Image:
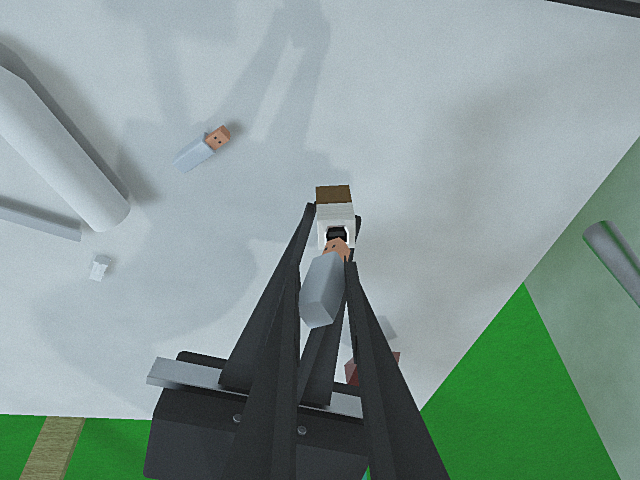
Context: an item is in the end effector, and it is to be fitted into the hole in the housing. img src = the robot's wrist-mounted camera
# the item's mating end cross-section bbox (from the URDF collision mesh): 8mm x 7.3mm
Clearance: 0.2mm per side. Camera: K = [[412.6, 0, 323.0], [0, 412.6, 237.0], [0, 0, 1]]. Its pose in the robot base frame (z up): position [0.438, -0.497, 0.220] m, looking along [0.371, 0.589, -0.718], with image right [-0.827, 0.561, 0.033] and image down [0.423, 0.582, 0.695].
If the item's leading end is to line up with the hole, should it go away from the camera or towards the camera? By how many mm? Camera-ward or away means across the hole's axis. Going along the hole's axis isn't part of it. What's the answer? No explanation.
towards, 2 mm
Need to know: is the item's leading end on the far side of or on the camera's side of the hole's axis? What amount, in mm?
far side, 2 mm
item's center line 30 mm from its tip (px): [319, 297]
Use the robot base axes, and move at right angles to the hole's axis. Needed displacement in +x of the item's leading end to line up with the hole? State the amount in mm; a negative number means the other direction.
-1
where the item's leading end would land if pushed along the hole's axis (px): [336, 238]
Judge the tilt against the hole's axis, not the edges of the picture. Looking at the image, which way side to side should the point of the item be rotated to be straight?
Left
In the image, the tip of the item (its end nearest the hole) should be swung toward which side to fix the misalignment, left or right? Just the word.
left
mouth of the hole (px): [336, 235]
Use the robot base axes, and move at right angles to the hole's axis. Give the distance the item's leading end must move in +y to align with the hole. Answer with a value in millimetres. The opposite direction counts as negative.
-1
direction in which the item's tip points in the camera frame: [0.22, -0.56, 0.80]
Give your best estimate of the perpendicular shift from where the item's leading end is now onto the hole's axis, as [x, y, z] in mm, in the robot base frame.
[-0.8, -1.2, -0.2]
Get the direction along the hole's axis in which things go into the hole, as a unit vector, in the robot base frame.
[0.10, 0.13, -0.99]
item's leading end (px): [337, 246]
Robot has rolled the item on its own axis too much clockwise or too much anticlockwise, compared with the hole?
anticlockwise
